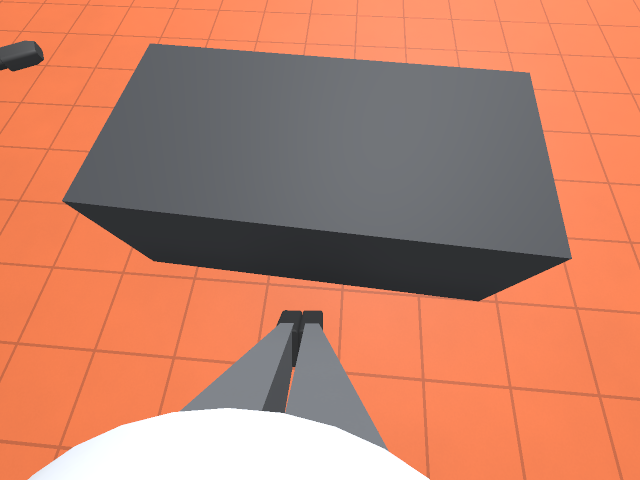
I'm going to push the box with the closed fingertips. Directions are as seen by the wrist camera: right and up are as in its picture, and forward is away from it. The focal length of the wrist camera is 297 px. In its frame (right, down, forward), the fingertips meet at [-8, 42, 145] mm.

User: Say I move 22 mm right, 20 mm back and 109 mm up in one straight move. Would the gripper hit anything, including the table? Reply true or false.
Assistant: true

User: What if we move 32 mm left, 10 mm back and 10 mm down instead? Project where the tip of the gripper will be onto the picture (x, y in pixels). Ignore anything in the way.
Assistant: [231, 353]

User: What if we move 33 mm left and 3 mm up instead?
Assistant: [235, 320]
